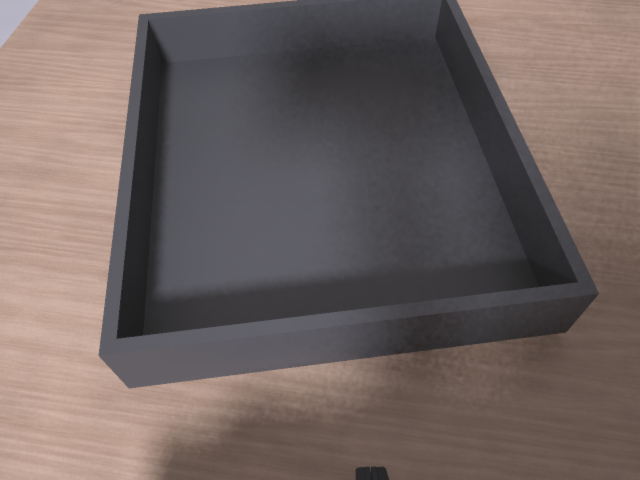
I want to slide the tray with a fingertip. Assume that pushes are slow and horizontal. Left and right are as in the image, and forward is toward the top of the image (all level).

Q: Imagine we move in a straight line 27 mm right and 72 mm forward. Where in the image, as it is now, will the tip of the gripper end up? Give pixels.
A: (444, 228)

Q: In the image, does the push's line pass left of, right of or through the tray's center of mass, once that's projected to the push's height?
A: Right of it

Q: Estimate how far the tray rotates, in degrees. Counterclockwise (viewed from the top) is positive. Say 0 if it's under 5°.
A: 16

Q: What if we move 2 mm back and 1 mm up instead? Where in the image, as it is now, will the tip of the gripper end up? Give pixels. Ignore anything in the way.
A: (370, 479)
